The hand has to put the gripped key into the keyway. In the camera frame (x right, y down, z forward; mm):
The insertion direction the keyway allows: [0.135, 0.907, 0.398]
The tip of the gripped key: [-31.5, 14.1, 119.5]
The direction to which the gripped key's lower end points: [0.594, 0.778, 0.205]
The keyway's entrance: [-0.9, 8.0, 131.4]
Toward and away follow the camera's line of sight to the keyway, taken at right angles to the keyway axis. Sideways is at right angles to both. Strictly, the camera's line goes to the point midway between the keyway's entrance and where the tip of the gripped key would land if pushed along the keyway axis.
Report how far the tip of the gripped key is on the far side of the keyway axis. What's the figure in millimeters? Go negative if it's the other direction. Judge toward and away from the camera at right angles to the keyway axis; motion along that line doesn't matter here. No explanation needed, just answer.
-6.5
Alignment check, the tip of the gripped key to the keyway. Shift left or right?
right
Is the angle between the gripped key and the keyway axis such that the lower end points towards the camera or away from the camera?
towards
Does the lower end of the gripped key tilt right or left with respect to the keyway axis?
right
